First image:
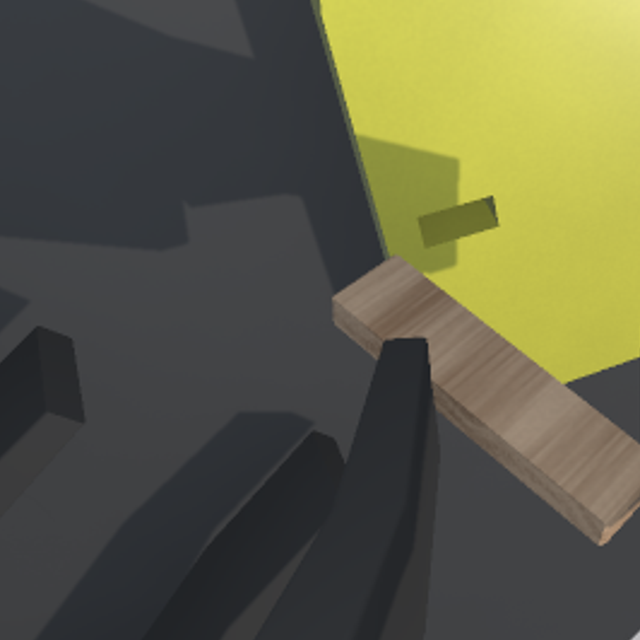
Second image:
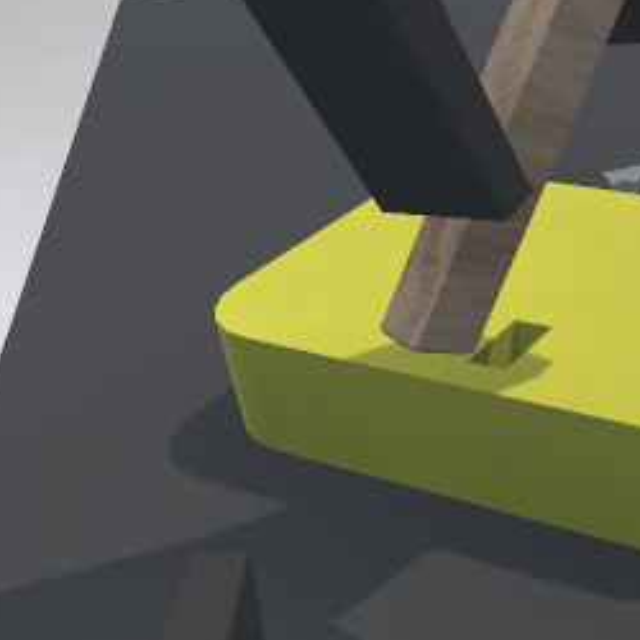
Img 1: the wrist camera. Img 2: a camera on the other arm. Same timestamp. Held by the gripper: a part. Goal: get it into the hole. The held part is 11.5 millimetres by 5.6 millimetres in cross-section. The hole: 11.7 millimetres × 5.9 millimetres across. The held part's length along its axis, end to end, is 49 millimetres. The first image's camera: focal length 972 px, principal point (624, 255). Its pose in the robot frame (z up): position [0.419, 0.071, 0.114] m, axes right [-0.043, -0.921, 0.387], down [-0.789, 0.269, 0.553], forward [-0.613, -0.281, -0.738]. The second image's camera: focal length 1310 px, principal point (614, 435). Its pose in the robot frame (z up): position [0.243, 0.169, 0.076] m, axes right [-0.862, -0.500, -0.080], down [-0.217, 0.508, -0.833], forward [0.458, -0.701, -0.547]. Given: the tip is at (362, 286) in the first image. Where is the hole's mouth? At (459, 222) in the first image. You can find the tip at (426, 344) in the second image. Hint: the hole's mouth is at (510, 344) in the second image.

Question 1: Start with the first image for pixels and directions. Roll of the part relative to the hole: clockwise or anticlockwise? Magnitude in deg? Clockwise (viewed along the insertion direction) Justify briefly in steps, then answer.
Across its tip, its midline runs from (333, 306) to (390, 267)
Matched to the hole, that would run from (333, 308) to (390, 264)
So it's rolled about 6° clockwise
Final answer: clockwise, 6°
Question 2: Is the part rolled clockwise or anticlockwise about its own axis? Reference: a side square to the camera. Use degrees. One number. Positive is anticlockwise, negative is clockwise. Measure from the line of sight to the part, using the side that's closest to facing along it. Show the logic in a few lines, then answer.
Across its tip, its midline runs from (333, 306) to (390, 267)
Square to the camera, that would run from (338, 315) to (387, 257)
So it's rolled about 29° clockwise
Final answer: -29
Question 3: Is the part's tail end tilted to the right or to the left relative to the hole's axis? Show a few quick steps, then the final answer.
Tip at (362, 286)
30 mm back along its center line: (523, 415)
If it were straight, that would be at (411, 435)
The difference has a component of 109.3 px to the right
At about 8.32 px/mm, that's 109.3 / 8.32 = 13.1 mm
Its tail end leans asin(13.1 / 30) = 26° that way, so its tip points to the left
Final answer: right
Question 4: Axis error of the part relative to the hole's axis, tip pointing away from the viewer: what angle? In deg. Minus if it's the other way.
-22
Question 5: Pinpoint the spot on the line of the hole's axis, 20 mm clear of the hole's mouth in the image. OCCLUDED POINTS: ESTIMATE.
(497, 300)
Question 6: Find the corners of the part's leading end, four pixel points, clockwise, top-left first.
(333, 295), (391, 256), (390, 277), (334, 316)
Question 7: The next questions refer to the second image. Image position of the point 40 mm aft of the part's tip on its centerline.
(562, 16)
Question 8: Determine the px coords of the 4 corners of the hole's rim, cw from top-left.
(466, 361), (515, 319), (552, 327), (505, 369)
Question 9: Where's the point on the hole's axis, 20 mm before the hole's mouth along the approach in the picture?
(489, 199)
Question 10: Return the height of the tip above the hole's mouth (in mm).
8.5 mm
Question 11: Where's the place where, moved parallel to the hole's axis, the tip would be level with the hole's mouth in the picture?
(437, 406)
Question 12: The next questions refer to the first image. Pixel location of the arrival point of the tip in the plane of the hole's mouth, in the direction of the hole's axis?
(352, 252)
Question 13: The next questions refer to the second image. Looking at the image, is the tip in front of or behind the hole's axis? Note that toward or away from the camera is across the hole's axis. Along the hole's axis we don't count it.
in front
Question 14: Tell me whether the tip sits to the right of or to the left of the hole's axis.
left
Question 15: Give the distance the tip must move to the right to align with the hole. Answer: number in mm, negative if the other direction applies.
10.1
